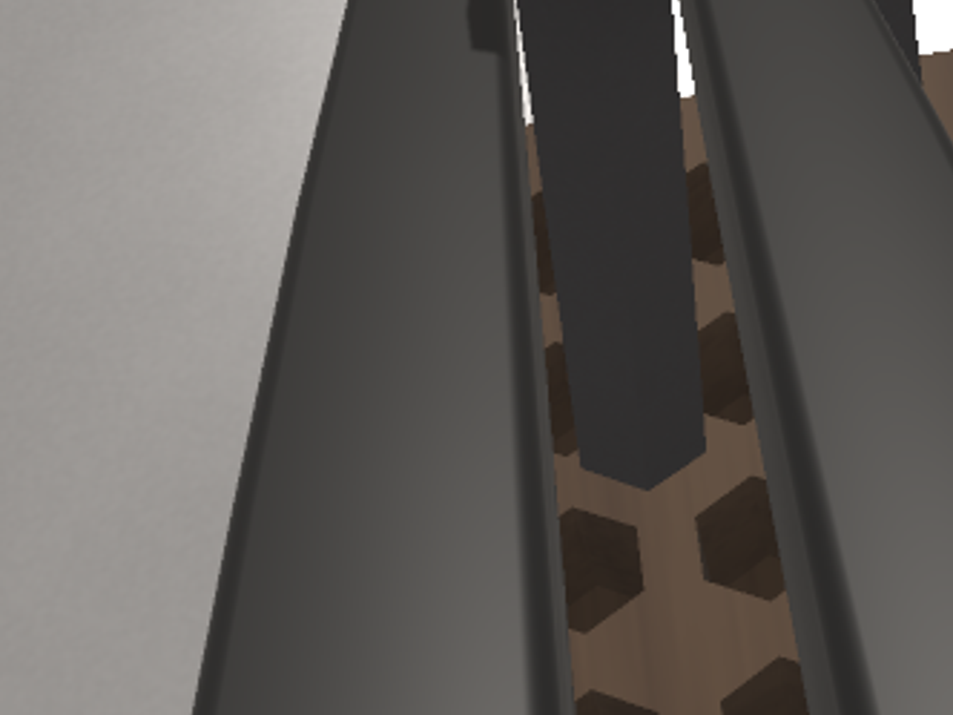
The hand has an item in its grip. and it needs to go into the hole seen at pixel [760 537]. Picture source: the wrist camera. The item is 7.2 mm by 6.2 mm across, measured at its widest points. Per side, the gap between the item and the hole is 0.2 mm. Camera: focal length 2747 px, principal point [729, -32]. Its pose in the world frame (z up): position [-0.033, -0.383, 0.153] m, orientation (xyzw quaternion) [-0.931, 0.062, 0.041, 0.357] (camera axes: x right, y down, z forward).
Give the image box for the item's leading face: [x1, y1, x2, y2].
[584, 384, 696, 485]
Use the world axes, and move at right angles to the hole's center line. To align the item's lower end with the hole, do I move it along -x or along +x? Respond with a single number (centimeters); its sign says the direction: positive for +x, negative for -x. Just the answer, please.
0.5
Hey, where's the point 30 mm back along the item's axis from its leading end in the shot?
[598, 38]
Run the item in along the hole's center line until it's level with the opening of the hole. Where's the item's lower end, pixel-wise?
[672, 554]
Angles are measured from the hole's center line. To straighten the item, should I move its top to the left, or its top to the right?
Top to the left
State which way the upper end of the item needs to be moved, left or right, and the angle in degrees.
Left, 5.0 degrees
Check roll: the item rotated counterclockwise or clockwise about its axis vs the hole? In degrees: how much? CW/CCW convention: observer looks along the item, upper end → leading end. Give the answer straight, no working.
0.0°
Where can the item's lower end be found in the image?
[640, 434]
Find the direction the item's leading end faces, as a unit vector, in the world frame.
[-0.09, -0.01, -1.00]
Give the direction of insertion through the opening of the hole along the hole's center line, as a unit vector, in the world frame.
[0.00, 0.00, -1.00]
